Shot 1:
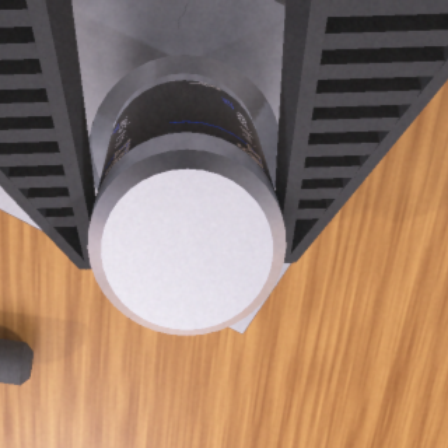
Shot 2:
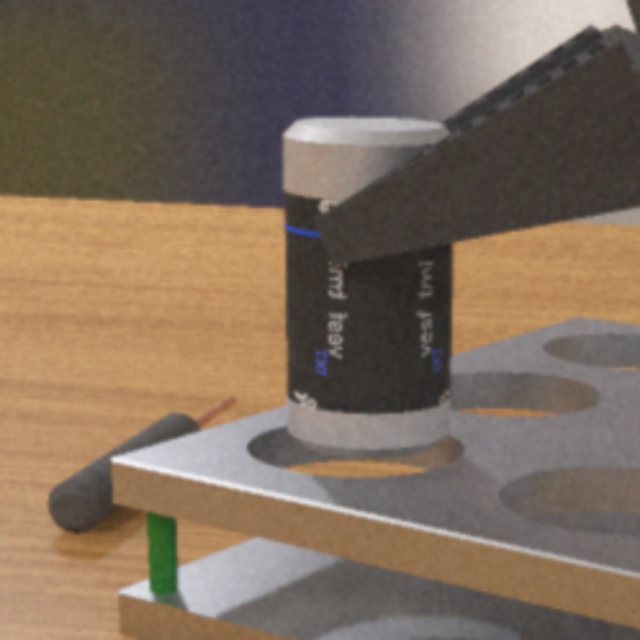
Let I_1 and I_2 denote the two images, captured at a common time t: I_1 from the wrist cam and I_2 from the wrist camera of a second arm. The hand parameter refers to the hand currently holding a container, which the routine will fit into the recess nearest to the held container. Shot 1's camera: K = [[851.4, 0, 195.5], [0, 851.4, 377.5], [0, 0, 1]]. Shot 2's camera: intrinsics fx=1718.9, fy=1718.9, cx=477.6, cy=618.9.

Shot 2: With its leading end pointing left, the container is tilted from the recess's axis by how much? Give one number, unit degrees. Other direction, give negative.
0
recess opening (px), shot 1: (185, 156)
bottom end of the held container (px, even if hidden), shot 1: (184, 147)
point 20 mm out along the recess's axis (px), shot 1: (186, 190)
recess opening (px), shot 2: (355, 446)
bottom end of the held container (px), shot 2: (368, 439)
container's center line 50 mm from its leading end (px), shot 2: (370, 137)
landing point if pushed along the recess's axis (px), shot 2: (368, 446)
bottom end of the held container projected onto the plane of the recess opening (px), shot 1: (184, 145)

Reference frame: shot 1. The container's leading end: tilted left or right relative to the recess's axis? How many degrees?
0°
